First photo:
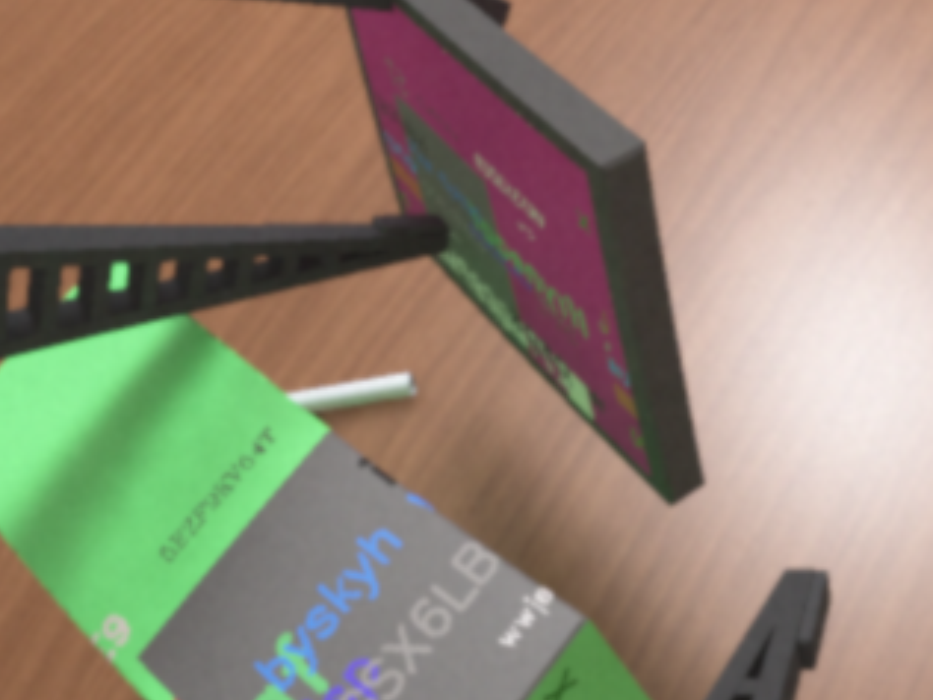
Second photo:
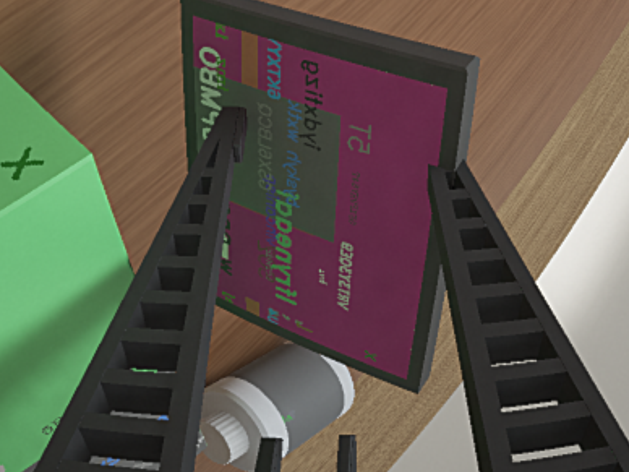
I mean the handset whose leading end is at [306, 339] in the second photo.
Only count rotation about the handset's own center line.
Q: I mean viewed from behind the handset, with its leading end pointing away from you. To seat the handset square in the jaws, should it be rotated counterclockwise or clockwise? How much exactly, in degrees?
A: Counterclockwise, 31°

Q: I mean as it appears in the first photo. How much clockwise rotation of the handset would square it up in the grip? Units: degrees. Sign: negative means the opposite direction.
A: +31

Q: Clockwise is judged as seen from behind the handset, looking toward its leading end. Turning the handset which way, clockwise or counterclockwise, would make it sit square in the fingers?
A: Counterclockwise

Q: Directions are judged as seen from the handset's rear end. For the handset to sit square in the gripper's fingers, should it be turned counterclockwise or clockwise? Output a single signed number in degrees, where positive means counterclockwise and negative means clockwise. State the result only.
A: +31

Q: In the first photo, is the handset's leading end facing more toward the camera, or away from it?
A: Toward
